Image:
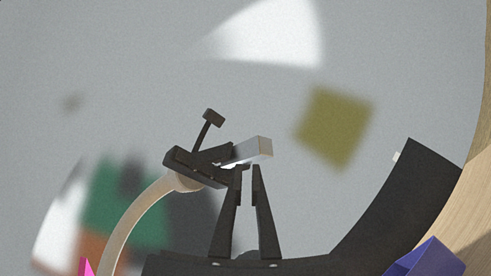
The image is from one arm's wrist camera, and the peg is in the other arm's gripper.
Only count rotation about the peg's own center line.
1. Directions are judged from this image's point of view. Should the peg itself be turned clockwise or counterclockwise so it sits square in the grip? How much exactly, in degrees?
Clockwise, 18.0°
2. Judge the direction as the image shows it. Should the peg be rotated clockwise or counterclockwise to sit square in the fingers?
Clockwise
